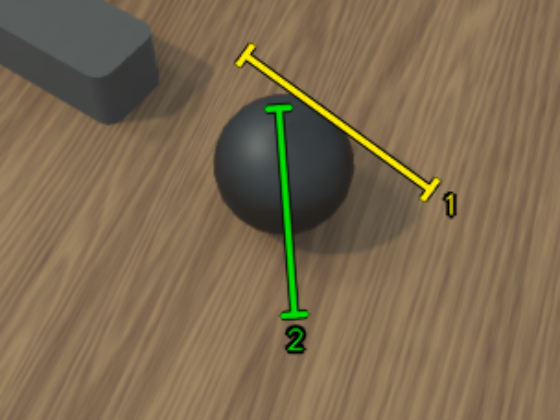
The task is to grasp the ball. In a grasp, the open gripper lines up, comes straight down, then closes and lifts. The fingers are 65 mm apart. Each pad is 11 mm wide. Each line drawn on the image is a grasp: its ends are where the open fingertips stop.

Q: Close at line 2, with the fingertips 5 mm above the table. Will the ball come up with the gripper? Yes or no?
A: Yes
